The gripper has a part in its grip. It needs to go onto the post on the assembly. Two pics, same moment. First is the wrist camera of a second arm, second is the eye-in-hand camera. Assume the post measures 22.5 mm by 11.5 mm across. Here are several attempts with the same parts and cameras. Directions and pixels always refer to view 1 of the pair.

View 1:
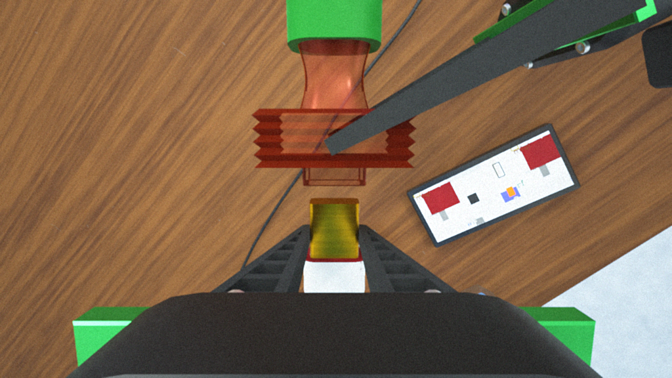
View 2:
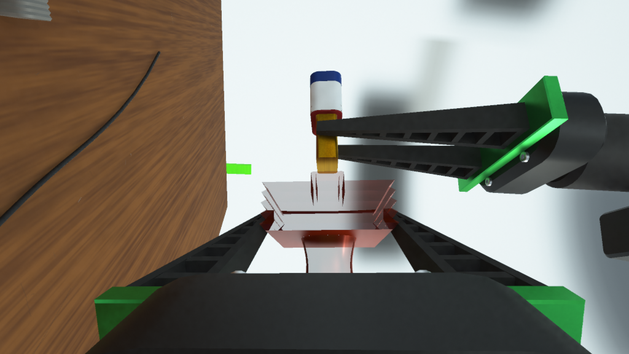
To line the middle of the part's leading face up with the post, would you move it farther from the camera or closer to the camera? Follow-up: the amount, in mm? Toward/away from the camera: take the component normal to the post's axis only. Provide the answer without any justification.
0.0 mm
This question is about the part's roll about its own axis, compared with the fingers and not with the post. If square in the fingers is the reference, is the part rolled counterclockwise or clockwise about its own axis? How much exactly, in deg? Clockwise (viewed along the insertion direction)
0 deg

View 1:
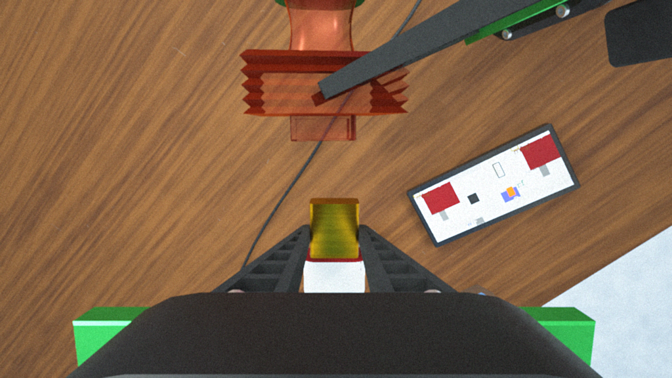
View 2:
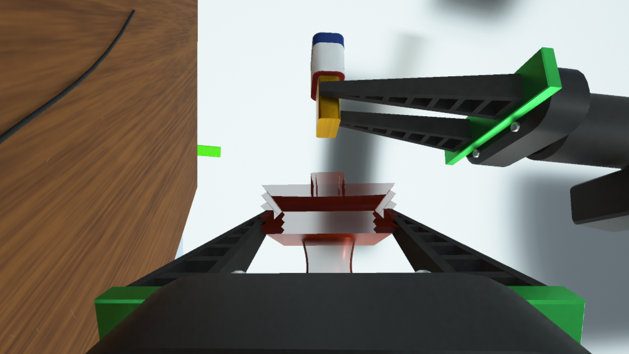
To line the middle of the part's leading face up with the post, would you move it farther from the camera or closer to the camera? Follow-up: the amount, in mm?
farther, 0.1 mm
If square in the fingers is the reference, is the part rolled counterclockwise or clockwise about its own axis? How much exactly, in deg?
0 deg

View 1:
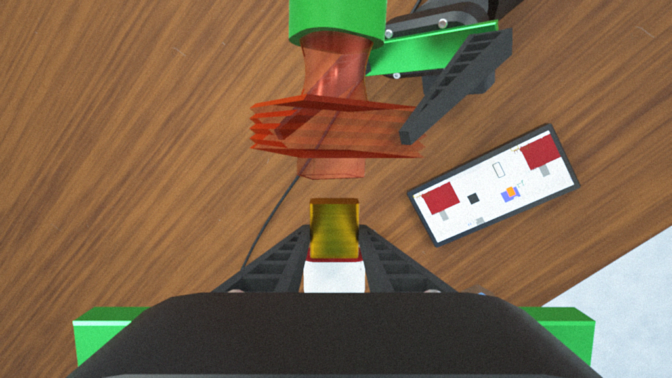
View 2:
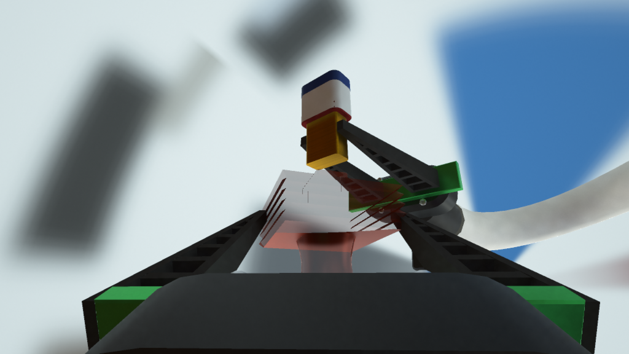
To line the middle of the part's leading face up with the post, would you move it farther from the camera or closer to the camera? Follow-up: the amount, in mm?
closer, 1.2 mm
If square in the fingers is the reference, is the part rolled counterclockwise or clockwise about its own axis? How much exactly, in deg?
clockwise, 21 deg

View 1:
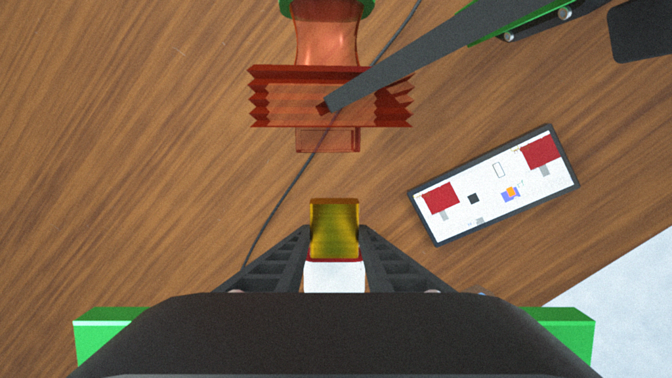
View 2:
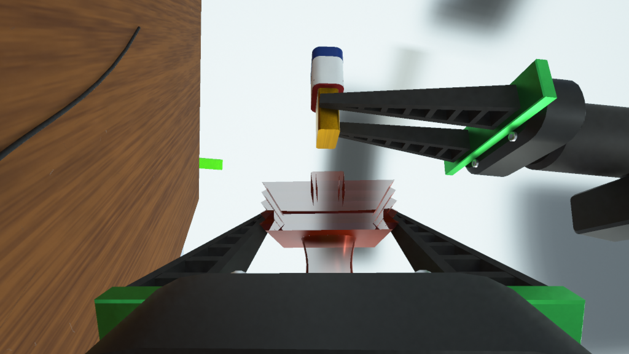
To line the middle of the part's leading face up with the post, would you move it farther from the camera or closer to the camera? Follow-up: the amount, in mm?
0.0 mm
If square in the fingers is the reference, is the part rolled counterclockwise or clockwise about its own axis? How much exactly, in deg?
0 deg

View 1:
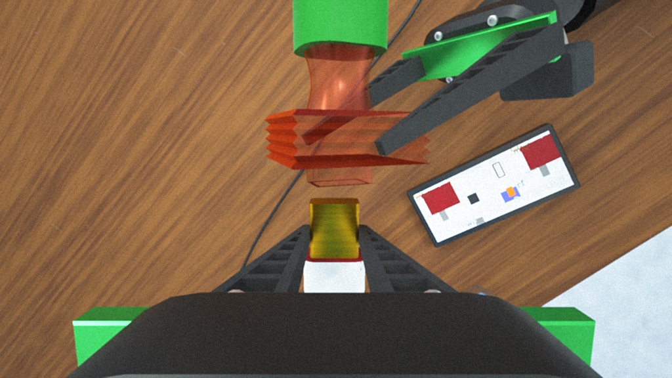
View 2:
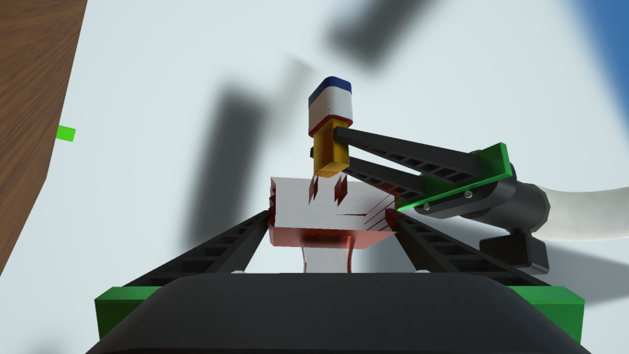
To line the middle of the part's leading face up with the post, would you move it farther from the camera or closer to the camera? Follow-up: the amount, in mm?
closer, 4.2 mm
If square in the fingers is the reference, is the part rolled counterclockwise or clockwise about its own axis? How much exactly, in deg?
clockwise, 10 deg
